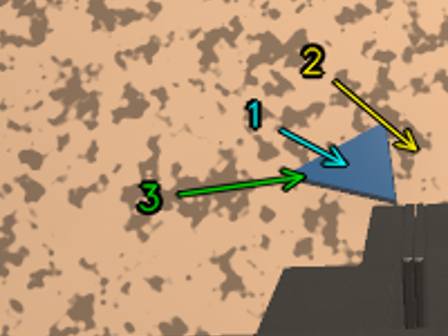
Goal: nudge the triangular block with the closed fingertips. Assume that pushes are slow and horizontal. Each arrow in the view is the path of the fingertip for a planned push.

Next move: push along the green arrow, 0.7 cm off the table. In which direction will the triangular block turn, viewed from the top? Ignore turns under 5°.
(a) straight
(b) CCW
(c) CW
a
